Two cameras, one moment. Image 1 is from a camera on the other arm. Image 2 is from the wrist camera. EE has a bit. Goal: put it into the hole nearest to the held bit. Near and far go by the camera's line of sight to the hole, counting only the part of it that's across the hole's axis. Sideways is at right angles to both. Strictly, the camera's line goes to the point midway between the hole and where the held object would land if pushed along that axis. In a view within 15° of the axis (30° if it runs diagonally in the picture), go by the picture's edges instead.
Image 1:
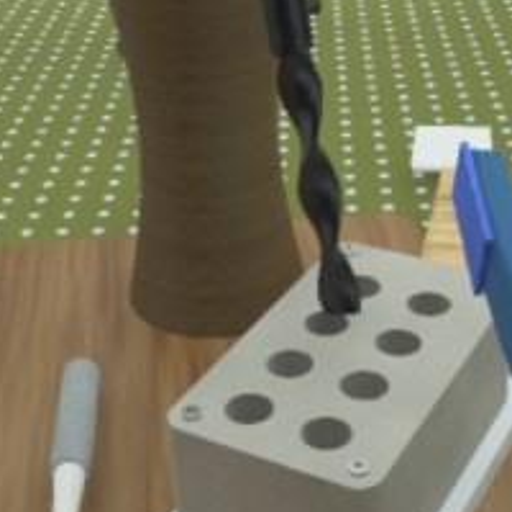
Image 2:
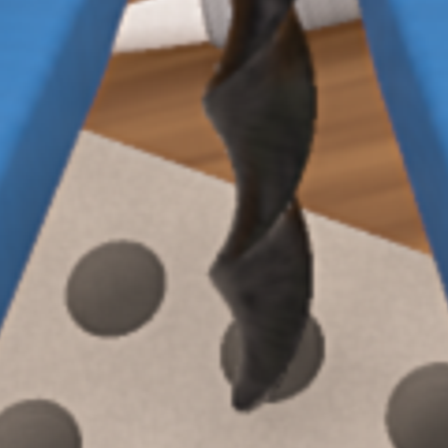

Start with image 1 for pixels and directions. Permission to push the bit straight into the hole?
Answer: No. Tilt the bit's tail end 8.9 degrees to the right and 8.8 degrees toward the viewer, pivoting on its bottom. Move the bit 3.8 mm to the left and 0.6 mm away from the viewer. Then push it straight in.
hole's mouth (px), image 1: (326, 323)
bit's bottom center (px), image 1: (341, 311)
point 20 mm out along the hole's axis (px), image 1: (324, 252)
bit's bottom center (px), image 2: (262, 371)
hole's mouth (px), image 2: (272, 350)
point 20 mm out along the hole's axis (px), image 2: (241, 267)
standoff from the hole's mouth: 3.8 mm
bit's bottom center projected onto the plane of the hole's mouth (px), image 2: (267, 386)
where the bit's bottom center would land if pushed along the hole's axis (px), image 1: (342, 324)
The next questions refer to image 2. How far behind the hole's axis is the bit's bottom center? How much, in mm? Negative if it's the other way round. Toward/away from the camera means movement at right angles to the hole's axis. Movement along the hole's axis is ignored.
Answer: -3.4
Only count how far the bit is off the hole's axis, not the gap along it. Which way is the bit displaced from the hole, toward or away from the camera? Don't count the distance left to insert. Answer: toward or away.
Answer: toward
